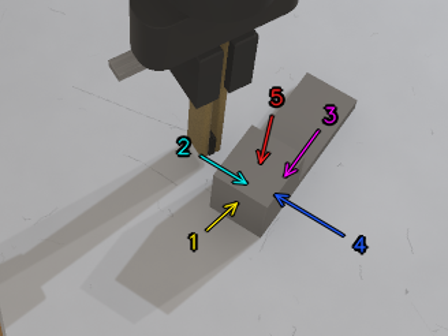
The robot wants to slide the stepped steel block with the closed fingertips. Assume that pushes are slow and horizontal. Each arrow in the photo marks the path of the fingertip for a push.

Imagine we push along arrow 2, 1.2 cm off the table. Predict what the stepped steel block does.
It slides, and turns counterclockwise by about 20° (seen from above).
